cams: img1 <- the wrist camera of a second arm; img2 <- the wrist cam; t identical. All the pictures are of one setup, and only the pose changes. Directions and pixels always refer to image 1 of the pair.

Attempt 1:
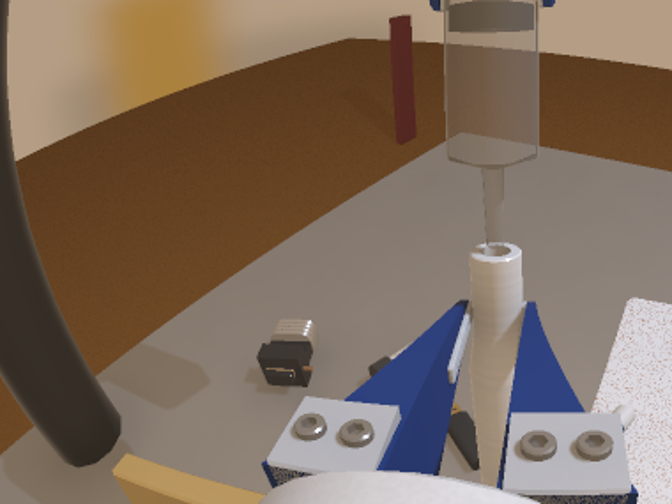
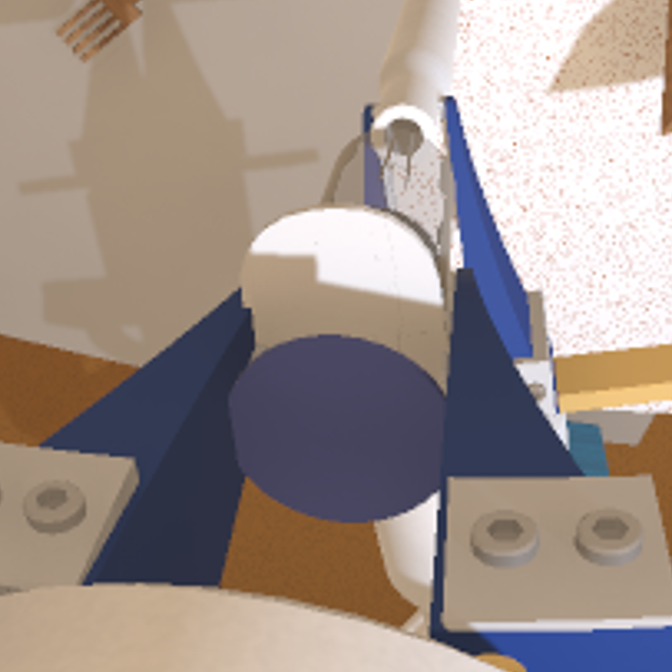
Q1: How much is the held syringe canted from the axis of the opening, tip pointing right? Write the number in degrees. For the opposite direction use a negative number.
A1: 0
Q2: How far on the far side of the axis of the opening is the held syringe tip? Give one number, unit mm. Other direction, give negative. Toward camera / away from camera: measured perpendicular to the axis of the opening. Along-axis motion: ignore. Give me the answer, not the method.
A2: 0.0
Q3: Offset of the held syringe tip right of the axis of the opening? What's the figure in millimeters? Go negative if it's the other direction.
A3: 0.0
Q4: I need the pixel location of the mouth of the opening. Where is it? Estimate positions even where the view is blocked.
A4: (495, 250)
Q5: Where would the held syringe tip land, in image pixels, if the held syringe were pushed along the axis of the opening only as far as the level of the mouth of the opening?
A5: (495, 250)

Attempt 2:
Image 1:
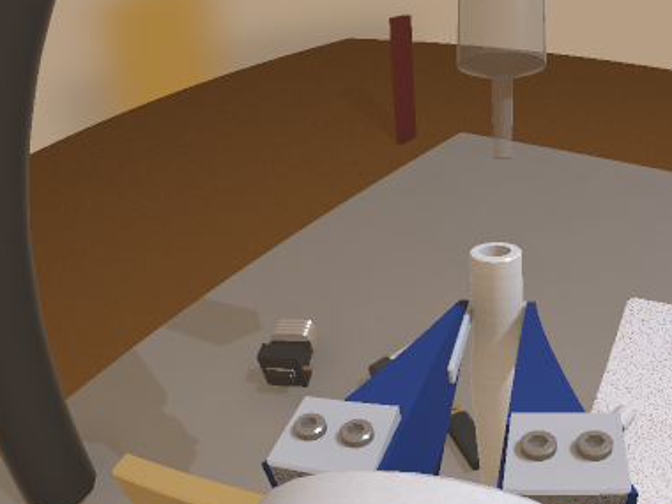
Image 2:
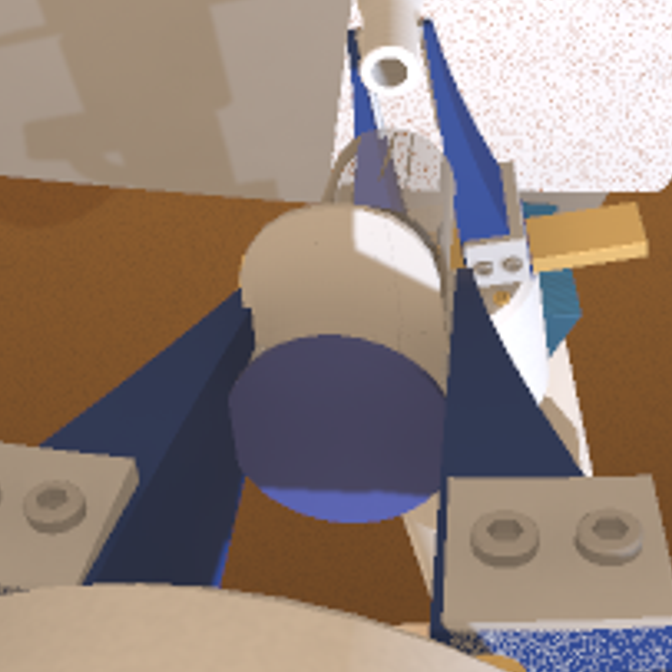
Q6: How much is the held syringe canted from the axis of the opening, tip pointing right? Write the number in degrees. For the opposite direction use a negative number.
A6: 0
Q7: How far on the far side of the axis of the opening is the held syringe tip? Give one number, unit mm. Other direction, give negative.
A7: -0.8
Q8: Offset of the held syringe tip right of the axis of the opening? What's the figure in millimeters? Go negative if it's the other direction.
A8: +2.7
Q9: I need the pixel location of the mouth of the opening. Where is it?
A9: (495, 250)
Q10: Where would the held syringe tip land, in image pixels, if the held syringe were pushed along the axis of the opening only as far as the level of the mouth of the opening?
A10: (505, 251)
